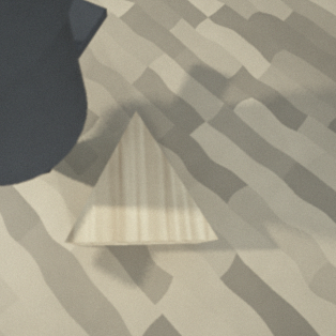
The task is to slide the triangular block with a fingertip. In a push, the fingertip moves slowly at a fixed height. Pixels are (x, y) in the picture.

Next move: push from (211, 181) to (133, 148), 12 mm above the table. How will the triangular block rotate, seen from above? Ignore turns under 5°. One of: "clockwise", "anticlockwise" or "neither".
anticlockwise
